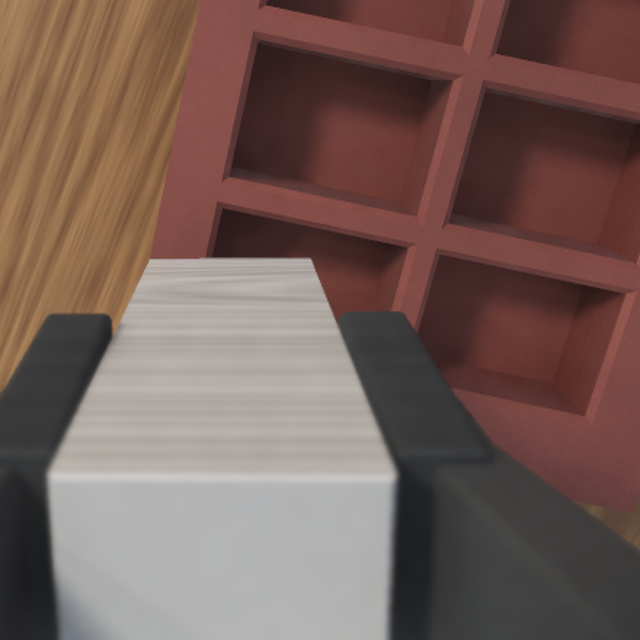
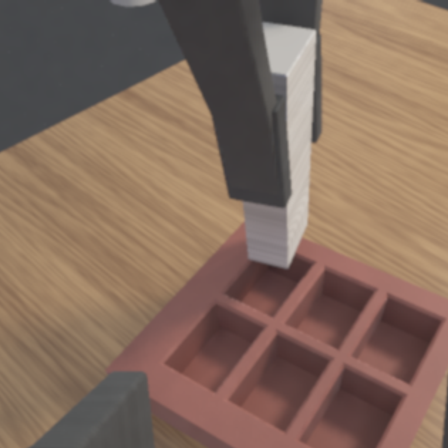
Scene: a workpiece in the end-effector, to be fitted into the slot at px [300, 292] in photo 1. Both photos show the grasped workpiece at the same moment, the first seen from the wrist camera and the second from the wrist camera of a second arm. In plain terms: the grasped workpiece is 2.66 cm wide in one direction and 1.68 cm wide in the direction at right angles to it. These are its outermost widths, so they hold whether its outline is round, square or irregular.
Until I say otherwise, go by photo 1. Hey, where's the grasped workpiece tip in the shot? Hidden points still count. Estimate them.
(230, 306)

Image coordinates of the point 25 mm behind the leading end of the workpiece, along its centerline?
(228, 355)

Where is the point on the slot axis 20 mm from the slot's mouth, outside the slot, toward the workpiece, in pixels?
(308, 326)

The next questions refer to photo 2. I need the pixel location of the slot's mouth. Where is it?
(269, 277)

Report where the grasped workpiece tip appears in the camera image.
(278, 241)

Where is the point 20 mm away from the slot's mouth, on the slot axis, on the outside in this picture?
(267, 242)

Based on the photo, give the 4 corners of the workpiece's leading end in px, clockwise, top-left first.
(271, 217), (305, 225), (287, 268), (249, 259)

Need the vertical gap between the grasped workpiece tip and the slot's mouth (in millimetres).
8.9

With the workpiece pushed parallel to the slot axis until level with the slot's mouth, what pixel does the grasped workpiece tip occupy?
(278, 256)

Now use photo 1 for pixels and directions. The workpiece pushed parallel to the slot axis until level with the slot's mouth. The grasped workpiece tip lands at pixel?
(231, 292)

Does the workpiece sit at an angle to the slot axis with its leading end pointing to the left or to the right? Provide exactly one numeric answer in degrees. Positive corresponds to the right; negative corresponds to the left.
-1

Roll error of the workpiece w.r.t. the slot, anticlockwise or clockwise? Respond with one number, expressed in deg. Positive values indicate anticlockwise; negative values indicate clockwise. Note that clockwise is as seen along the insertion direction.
+13

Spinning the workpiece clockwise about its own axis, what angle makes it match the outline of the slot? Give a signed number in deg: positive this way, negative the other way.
+13
